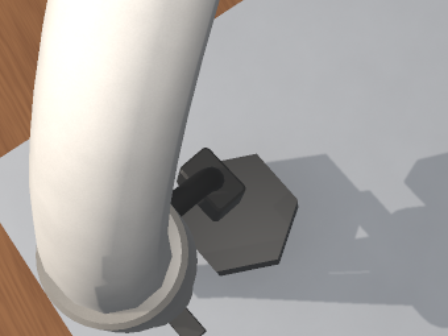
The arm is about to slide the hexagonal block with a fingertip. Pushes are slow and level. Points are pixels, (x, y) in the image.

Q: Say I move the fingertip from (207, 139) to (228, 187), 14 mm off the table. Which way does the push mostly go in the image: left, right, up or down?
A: down

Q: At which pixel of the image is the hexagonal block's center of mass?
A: (238, 215)

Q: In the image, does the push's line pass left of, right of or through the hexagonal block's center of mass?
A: Through it

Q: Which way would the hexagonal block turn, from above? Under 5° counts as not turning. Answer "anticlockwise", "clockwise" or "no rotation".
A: no rotation
